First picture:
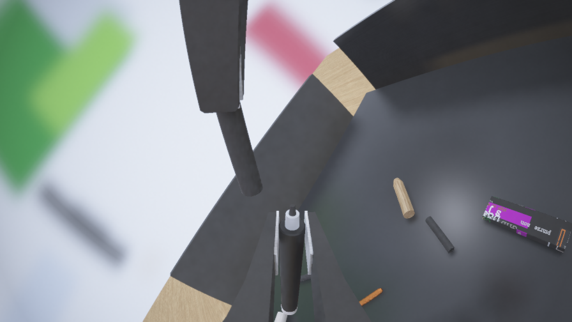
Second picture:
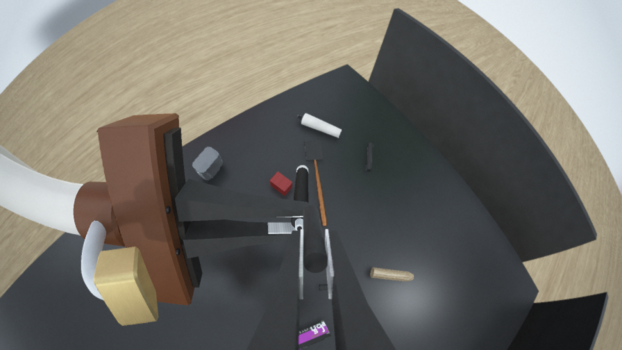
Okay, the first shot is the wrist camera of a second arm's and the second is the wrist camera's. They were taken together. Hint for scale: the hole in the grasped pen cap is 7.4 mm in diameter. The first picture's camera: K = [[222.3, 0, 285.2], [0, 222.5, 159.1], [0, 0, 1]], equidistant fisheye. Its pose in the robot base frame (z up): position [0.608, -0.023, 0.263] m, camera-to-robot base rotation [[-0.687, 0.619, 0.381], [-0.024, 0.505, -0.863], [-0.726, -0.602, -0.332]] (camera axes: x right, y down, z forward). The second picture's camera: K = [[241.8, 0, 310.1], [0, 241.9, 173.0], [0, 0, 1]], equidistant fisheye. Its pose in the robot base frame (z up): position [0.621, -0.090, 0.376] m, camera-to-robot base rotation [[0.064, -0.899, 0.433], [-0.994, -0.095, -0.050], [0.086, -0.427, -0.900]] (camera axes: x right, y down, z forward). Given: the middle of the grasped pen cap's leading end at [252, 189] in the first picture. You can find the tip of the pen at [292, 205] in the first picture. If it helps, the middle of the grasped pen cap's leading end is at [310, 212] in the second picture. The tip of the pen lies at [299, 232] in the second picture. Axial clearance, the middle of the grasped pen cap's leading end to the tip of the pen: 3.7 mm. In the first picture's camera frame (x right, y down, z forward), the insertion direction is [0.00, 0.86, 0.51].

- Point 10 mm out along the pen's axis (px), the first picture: [293, 187]
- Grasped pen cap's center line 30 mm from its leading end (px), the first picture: [233, 127]
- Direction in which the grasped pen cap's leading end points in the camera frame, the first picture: [0.17, 0.85, 0.49]
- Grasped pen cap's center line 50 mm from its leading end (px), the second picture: [314, 253]
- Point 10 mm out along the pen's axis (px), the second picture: [298, 241]
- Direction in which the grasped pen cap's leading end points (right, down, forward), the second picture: [-0.03, -0.20, 0.98]
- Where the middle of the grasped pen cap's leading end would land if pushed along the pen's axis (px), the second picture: [310, 209]
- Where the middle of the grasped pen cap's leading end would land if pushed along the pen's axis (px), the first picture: [253, 196]
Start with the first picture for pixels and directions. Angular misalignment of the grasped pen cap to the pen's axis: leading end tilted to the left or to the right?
Right
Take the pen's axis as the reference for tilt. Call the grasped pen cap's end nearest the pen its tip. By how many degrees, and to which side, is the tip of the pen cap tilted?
9.6° to the right
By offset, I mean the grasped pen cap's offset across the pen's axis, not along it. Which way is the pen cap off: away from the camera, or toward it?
away
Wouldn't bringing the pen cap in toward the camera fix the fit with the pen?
Yes
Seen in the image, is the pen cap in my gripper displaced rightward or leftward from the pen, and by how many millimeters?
Leftward, 17.4 mm
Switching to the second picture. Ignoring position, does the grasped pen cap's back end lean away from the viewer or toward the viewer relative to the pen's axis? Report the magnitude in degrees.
Toward, 9.7°
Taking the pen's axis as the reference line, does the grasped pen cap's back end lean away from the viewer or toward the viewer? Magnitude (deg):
Toward, 9.7°
